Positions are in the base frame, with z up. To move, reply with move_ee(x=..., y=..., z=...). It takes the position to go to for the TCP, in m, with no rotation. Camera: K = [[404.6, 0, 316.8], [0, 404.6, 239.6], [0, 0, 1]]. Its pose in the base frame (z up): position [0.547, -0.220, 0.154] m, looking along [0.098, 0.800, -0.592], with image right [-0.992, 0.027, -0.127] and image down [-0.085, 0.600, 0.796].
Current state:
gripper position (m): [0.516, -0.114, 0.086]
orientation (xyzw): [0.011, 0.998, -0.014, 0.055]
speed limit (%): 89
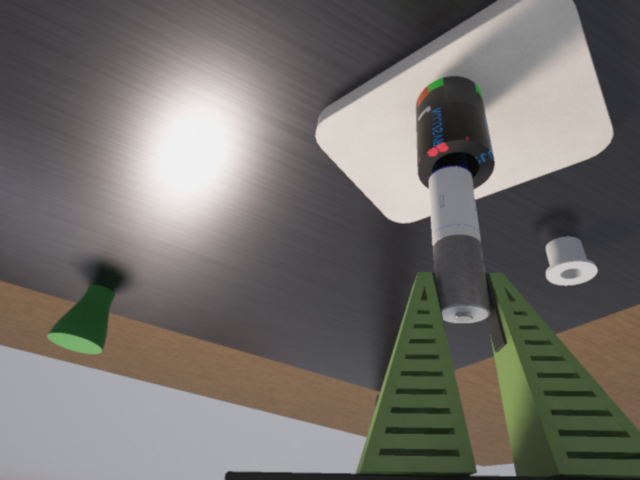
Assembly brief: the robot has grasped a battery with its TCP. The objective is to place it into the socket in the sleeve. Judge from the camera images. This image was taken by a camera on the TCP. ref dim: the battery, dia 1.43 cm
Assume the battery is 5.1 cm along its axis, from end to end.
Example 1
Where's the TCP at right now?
[0.516, -0.114, 0.086]
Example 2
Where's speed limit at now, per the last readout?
89%
